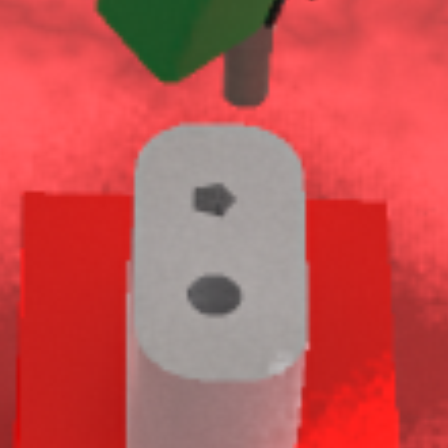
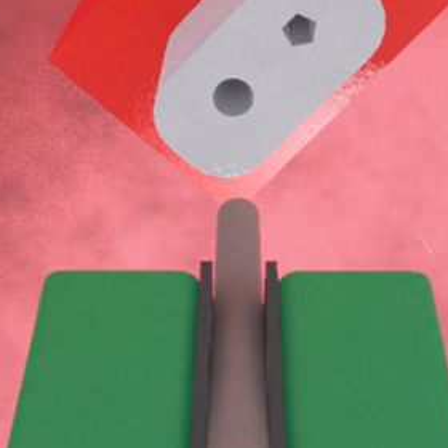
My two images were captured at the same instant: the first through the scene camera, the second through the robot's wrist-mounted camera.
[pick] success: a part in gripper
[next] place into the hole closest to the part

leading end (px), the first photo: (245, 91)
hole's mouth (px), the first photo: (214, 295)
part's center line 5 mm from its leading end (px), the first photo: (248, 54)
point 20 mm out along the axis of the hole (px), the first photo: (226, 158)
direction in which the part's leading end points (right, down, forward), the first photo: [-0.03, 0.63, 0.78]
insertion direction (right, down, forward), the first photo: [-0.03, 0.63, 0.78]
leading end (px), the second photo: (238, 216)
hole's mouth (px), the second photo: (233, 97)
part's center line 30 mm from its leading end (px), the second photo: (238, 417)
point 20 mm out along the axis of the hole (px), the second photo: (232, 164)
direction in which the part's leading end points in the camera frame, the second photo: [-0.03, -0.29, 0.96]
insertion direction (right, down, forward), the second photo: [-0.03, -0.29, 0.96]
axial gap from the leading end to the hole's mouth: 29.8 mm
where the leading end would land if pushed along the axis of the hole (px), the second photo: (238, 105)
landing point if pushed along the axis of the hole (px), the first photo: (227, 298)
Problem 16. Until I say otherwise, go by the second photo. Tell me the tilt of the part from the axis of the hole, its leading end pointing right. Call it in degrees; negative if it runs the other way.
0
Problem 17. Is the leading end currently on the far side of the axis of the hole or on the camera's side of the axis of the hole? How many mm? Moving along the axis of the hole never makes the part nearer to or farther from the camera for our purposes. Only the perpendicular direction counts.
far side, 1.0 mm
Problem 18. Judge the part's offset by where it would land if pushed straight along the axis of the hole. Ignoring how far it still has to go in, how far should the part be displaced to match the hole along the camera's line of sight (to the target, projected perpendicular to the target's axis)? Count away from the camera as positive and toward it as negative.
-1.0 mm
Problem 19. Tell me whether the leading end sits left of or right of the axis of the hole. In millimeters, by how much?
right, 0.7 mm
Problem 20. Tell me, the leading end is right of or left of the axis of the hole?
right
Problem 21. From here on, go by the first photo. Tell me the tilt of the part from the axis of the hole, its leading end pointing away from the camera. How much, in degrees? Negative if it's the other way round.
0
